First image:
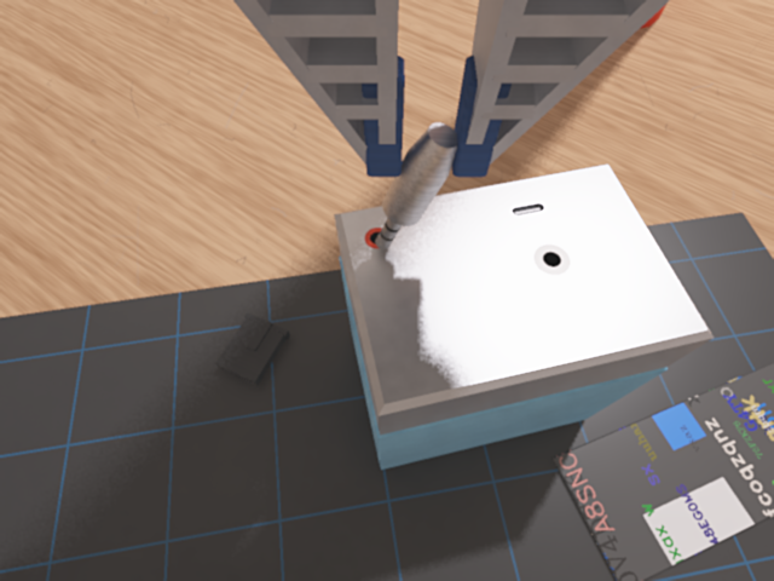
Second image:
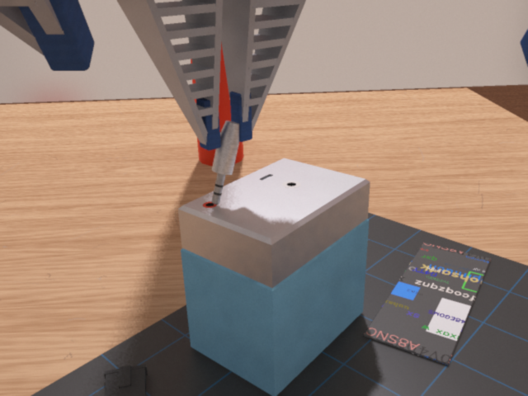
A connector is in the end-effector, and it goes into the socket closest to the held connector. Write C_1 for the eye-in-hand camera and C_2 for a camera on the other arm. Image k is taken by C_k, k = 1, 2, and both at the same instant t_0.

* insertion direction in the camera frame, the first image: [0.00, 0.47, 0.88]
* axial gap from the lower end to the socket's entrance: 1.2 mm
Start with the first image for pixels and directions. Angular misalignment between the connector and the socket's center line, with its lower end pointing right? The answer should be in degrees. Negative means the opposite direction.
-18
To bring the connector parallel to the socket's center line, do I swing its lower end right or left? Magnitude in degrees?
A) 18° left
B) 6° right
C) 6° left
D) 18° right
D
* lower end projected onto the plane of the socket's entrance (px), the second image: [215, 206]
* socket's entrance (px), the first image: [377, 238]
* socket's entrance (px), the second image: [209, 204]
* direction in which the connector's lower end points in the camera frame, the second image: [-0.22, 0.95, 0.24]
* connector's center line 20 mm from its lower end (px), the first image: [412, 190]
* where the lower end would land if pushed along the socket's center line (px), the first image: [382, 247]
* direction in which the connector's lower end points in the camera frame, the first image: [-0.31, 0.44, 0.84]
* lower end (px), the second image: [215, 203]
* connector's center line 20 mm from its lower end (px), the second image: [224, 158]
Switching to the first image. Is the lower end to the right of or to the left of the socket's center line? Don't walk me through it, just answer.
right
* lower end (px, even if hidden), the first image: [382, 244]
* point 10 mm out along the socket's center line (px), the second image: [208, 183]
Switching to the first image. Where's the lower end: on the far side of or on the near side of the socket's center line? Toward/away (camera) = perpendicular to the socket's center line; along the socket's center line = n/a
near side
